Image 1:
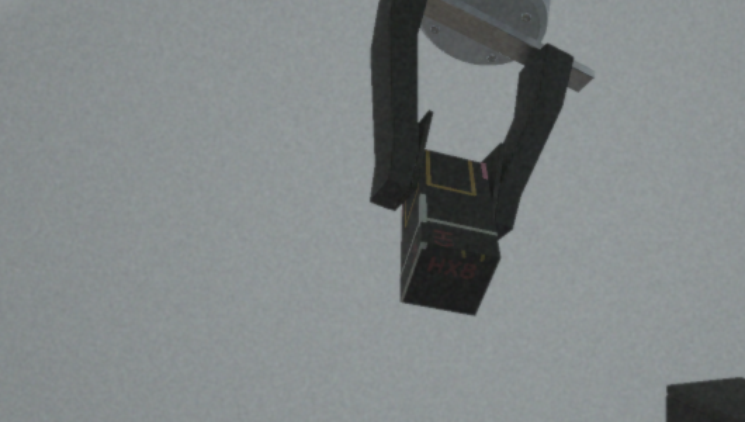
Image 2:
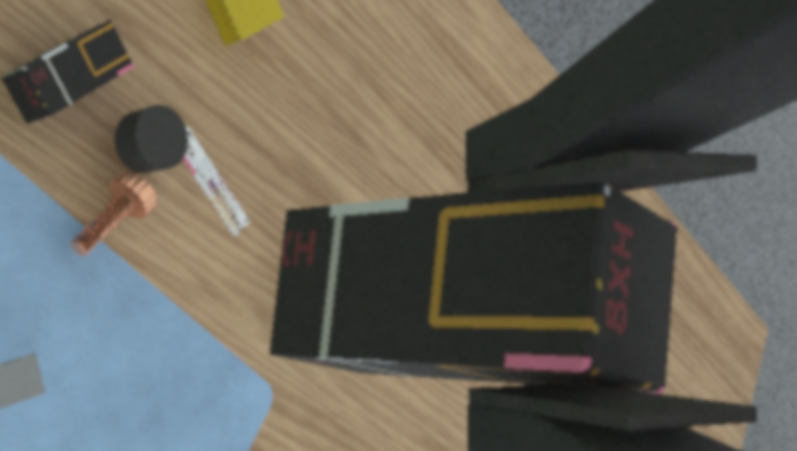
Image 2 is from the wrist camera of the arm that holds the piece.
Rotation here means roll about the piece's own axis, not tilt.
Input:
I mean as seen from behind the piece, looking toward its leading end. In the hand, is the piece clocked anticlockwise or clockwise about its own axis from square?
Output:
clockwise

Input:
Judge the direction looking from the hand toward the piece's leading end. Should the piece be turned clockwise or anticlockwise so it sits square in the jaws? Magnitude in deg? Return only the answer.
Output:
anticlockwise, 11°

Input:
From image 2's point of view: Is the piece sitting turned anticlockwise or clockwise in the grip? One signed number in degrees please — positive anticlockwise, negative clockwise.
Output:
-11

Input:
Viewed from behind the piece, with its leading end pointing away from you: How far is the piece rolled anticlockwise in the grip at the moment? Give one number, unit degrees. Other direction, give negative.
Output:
-11
